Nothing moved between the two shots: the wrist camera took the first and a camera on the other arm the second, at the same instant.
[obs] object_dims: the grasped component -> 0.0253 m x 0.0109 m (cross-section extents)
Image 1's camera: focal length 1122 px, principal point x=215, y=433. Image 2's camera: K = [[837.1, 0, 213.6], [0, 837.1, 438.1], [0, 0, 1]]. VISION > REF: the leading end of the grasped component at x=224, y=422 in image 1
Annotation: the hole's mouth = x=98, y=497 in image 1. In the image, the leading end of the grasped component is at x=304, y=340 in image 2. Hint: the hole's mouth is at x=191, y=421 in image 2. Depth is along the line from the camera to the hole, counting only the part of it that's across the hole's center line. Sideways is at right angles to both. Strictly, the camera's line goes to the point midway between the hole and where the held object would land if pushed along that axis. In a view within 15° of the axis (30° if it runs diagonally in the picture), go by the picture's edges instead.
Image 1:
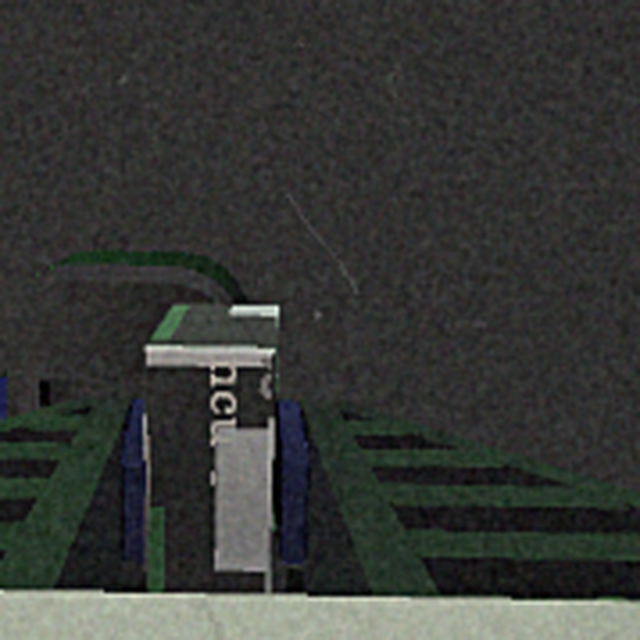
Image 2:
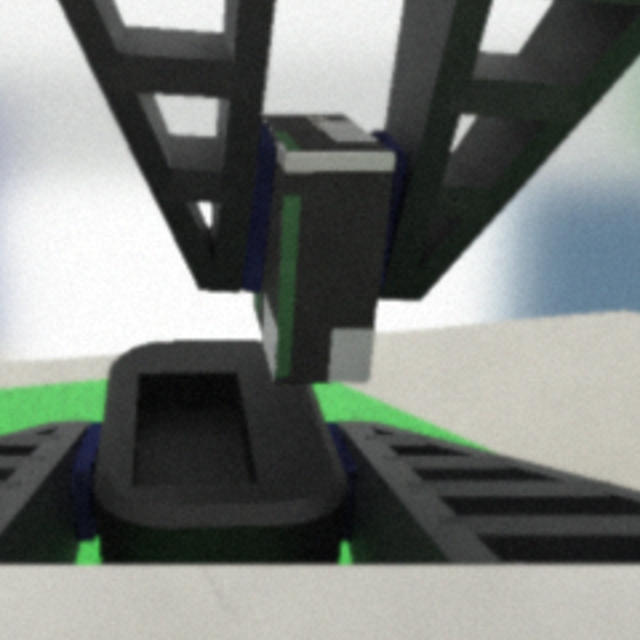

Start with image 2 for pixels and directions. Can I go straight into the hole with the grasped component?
Not yet. Shift the grasped component 13.5 mm to the left and 12.5 mm toward the viewer. Then slide it straight in.
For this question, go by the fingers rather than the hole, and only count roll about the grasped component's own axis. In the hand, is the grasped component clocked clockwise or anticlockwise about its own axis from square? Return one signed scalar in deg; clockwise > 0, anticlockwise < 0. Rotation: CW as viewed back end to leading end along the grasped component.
0
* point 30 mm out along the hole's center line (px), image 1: x=42, y=603
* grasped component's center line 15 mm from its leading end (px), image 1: x=215, y=462
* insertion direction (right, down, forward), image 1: [0.06, -0.26, 0.96]
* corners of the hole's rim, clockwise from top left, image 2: x=138, y=372, x=237, y=371, x=258, y=483, x=131, y=486
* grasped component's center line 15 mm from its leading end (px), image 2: x=312, y=222
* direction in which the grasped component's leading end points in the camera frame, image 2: [-0.01, 0.87, 0.49]
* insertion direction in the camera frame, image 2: [-0.01, 0.87, 0.49]
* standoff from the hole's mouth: 5.5 mm
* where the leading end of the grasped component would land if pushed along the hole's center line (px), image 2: x=302, y=379
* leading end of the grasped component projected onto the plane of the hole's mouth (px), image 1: x=227, y=409
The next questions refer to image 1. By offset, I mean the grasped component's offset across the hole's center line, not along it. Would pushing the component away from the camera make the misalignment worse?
No
